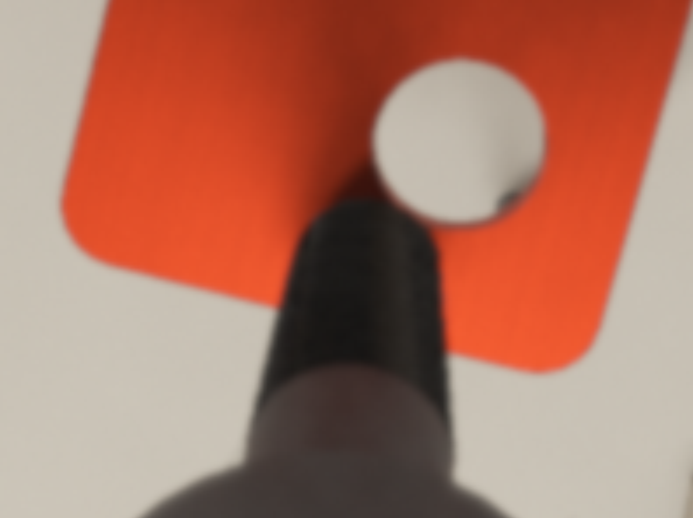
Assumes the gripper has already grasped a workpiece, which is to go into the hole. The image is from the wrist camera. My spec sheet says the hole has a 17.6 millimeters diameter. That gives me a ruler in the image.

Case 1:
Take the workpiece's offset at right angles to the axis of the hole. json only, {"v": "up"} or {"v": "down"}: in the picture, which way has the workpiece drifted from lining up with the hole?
{"v": "down"}
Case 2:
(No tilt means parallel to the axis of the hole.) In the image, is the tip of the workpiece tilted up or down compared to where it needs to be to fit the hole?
up
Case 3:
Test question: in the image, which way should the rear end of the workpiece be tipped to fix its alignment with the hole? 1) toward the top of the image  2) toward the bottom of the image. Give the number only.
1
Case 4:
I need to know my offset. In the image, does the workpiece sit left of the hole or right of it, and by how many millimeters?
Left of it, 9.7 mm
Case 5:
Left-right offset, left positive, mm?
9.7 mm
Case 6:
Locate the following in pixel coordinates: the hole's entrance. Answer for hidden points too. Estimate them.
(461, 147)
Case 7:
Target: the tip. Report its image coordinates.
(365, 271)
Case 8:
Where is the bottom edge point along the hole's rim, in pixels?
(460, 231)
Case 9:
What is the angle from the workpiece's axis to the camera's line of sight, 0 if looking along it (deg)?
16°
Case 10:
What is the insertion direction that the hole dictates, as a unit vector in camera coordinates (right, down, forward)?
[0.00, -0.15, 0.99]
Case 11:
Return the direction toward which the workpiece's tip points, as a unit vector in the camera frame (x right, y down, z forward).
[0.01, -0.20, 0.98]
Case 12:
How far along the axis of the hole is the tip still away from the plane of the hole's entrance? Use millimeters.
Hard to tell from nearly end-on: probably 0 to 17 mm. A side view would help.
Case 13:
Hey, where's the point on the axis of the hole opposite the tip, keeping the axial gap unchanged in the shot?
(462, 152)
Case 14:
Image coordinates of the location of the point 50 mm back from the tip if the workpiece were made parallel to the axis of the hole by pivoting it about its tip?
(352, 423)
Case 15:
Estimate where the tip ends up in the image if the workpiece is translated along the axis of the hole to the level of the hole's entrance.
(366, 263)
